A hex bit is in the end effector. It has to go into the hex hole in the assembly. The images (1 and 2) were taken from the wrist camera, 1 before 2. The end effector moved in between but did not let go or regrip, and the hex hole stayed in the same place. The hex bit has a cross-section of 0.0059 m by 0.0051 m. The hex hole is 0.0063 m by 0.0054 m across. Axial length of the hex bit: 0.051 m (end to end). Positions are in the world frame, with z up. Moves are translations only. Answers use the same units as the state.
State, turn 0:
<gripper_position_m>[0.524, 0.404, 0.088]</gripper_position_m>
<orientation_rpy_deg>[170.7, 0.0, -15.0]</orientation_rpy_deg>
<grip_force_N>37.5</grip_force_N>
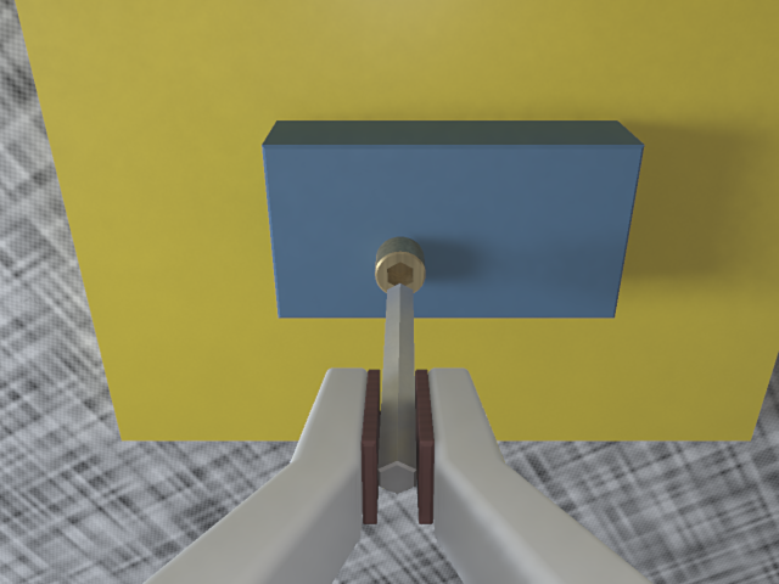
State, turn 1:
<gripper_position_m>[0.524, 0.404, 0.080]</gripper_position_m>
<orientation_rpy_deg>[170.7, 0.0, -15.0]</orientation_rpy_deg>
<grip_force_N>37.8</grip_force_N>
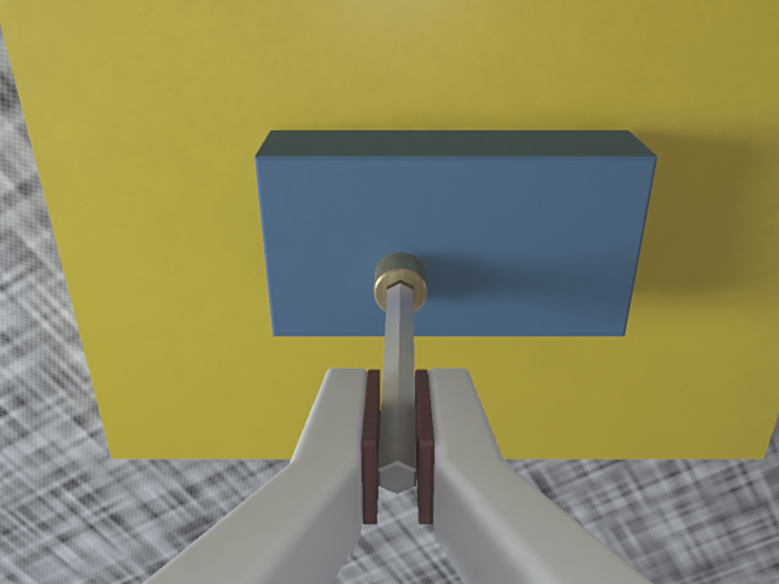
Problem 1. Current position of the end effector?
[0.524, 0.404, 0.080]
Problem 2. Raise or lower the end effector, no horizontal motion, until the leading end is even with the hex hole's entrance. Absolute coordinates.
[0.524, 0.404, 0.079]
